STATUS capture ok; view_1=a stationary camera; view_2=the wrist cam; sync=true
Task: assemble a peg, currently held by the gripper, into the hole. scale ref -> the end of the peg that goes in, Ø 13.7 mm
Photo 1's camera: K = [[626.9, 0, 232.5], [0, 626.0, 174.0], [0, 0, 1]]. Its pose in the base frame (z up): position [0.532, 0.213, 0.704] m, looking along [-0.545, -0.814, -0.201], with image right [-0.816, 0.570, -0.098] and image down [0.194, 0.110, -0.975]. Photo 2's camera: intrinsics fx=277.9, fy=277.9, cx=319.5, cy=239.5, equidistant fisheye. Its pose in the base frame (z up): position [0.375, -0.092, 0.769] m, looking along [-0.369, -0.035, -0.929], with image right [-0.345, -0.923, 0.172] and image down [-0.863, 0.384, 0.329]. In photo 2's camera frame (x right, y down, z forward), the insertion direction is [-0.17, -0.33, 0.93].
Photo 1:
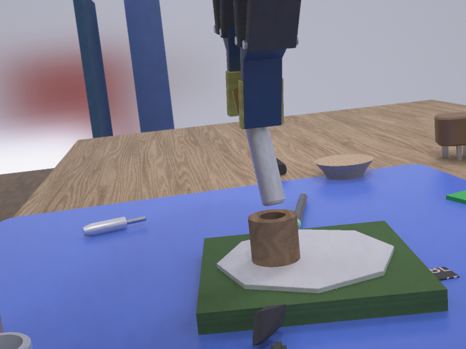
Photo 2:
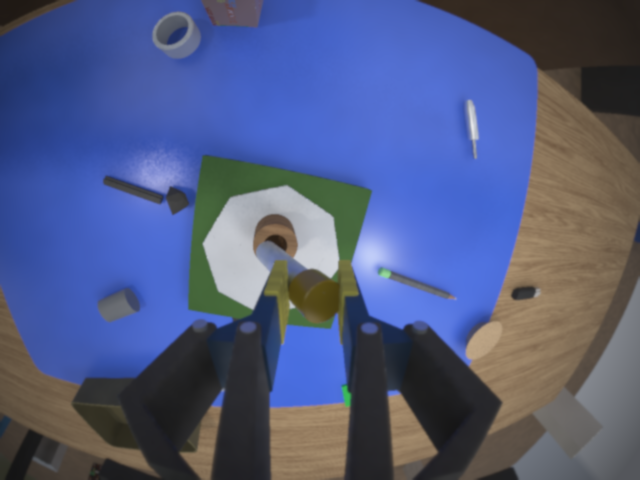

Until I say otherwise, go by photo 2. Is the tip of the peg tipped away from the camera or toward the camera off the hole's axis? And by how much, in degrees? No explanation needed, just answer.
4° away
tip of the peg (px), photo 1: [274, 204]
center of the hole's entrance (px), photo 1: [272, 215]
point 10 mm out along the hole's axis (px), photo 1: [270, 199]
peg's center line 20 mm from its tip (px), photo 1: [266, 170]
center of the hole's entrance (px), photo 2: [275, 245]
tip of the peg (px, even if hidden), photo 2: [266, 251]
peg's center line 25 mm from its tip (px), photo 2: [281, 265]
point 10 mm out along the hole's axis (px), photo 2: [275, 251]
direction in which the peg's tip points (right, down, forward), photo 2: [-0.49, -0.25, 0.84]
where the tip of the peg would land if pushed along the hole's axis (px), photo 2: [266, 246]
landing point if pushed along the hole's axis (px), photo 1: [275, 218]

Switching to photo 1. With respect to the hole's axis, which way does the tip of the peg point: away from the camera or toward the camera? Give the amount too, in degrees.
18° toward

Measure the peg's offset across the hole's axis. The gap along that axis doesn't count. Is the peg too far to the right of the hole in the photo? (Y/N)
Y

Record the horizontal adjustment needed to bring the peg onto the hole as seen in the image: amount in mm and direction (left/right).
1.8 mm left
